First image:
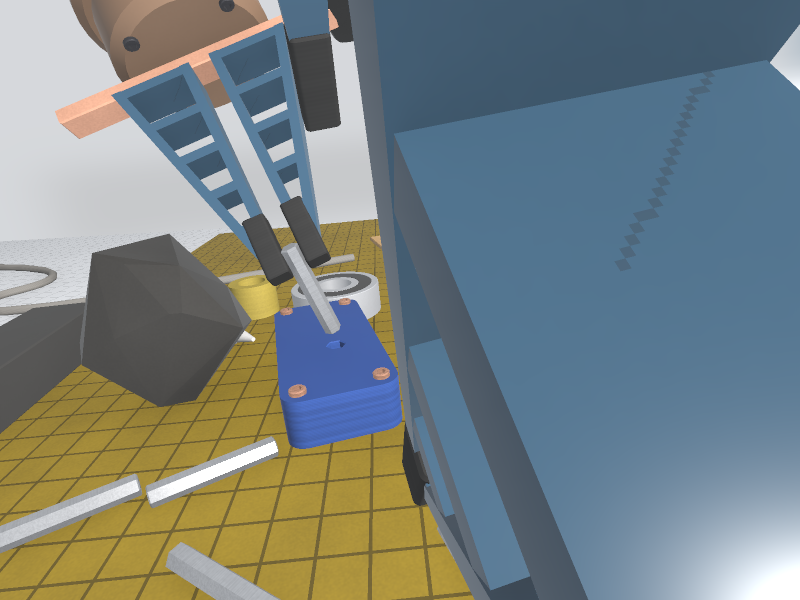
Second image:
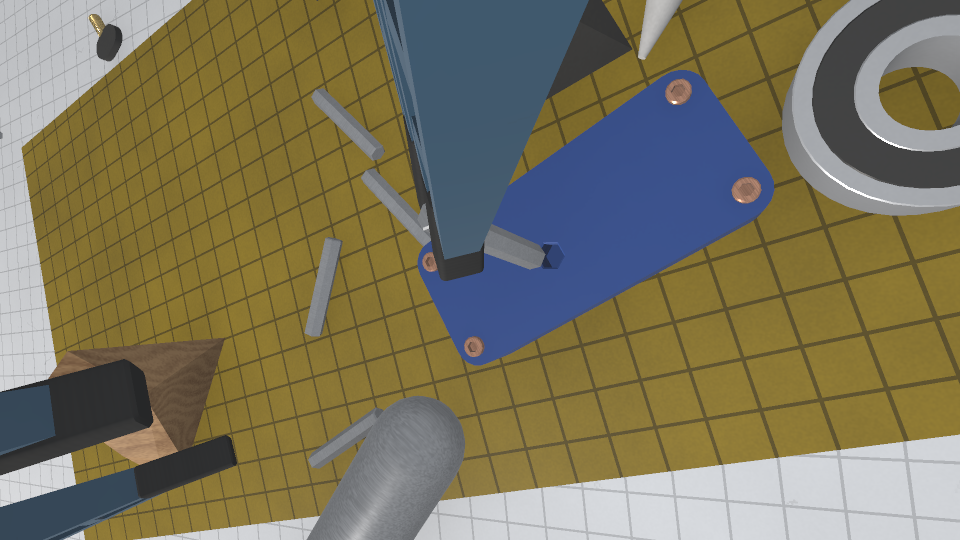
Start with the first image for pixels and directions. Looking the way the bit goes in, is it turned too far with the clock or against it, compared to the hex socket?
Against it
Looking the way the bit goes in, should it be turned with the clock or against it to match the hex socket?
With it
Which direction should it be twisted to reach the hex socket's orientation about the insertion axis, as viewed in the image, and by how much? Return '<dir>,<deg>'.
clockwise,11
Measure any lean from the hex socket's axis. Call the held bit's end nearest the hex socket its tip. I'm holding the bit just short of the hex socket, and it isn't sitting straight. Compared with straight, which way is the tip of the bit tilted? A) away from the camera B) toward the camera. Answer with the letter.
A
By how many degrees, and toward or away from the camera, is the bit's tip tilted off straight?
9 degrees, away from the camera.
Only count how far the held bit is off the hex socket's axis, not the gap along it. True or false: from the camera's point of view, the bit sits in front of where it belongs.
True
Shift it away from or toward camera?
Away
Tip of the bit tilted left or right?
Right
